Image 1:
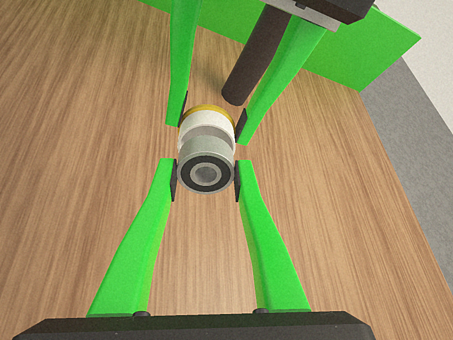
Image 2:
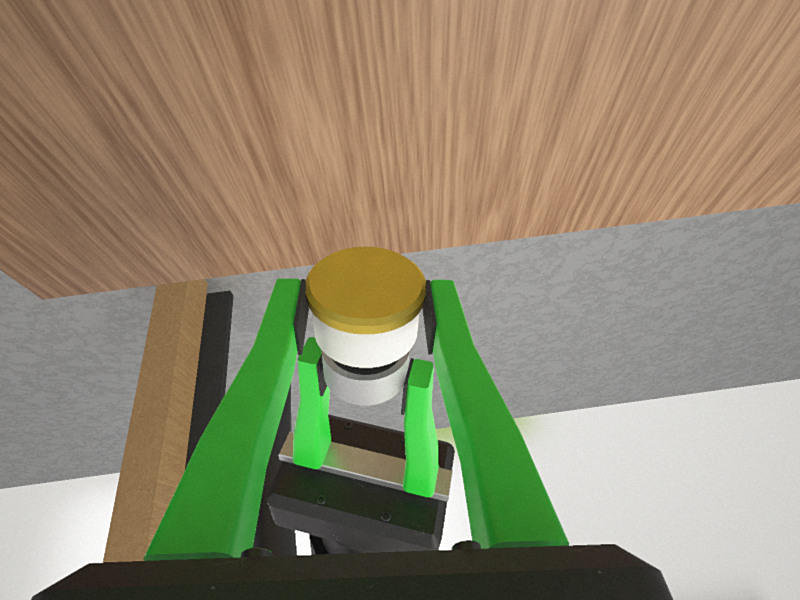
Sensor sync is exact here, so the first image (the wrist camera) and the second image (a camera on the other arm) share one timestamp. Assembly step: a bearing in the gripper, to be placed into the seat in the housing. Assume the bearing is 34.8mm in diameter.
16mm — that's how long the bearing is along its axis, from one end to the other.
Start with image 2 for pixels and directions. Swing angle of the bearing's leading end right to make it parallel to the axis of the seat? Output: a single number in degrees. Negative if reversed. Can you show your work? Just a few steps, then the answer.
Leading end at [366, 345]
10 mm back along its center line: [365, 361]
If it were straight, that would be at [365, 361]
The difference has a component of 0.0 px right
At about 2.45 px/mm, that's 0.0 / 2.45 = 0.0 mm
Its rear end leans asin(0.0 / 10) = 0° that way
Answer: 0
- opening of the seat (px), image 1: [206, 148]
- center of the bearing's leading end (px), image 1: [206, 157]
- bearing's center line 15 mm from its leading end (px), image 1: [205, 173]
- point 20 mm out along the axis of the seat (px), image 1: [206, 168]
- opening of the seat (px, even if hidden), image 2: [366, 328]
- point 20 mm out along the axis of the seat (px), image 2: [366, 362]
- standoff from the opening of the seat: 9.8 mm
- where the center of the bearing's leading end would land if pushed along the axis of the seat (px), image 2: [366, 327]
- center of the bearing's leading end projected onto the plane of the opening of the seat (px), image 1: [206, 148]
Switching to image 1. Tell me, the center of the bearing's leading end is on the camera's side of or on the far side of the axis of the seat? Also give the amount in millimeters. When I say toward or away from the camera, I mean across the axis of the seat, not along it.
far side, 0.2 mm
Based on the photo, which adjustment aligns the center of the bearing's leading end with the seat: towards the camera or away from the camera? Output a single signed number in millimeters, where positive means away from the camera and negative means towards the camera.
-0.2
